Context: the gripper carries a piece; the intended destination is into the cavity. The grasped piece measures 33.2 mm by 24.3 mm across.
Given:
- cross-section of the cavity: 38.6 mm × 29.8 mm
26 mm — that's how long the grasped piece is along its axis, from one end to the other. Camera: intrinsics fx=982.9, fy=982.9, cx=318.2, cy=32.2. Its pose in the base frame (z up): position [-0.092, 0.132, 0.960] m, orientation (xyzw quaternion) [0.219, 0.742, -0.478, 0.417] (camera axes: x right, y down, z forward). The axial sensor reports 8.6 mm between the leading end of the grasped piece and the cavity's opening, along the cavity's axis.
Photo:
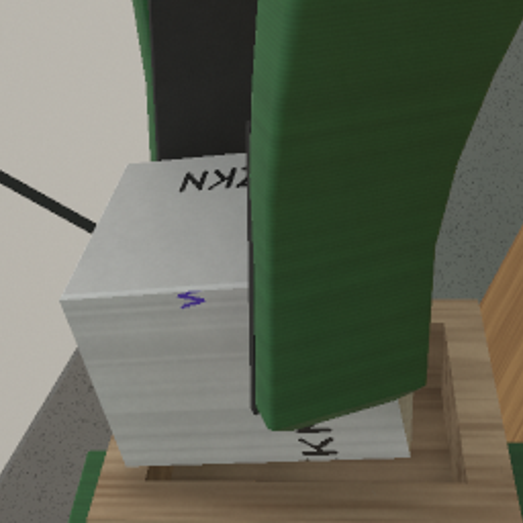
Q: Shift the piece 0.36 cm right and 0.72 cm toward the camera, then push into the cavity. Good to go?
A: Not yet. That move goes the wrong way. Tilt the piece's tail end 10° right and 4° away from the camera, pivoting on its leading end. Roll it 6° counterclockwise, as seen from its tail end. Move the piece 0.36 cm right and 0.72 cm away from the camera. Then push it straight in.
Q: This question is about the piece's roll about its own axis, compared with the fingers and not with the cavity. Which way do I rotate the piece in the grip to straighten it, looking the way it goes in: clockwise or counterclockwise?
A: counterclockwise
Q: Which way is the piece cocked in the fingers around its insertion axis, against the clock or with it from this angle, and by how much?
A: With the clock, 30°
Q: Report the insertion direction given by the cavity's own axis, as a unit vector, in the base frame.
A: [0.81, 0.09, -0.57]
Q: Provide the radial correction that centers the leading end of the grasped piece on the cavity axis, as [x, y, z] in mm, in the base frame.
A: [-1.0, -7.5, -2.6]
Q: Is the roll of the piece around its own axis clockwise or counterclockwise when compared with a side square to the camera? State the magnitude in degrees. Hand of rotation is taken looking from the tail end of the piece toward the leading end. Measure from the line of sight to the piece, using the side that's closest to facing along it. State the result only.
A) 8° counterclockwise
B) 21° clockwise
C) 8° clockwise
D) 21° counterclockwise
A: B
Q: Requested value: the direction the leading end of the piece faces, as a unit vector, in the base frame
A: [0.71, -0.01, -0.71]
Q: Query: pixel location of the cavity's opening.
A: (309, 393)
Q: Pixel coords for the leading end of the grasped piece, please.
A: (281, 381)
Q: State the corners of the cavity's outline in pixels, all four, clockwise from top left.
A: (183, 321), (444, 322), (467, 483), (144, 480)
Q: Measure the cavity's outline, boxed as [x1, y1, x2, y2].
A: [144, 321, 467, 483]
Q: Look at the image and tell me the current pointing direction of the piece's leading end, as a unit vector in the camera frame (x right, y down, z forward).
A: [0.19, 0.88, 0.44]
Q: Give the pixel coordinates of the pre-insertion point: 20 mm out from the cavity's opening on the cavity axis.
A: (306, 267)
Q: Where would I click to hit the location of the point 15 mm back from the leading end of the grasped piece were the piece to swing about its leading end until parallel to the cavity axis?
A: (277, 279)
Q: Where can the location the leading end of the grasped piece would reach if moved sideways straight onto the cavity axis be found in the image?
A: (308, 341)
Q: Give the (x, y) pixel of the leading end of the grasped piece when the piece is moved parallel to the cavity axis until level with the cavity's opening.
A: (283, 435)
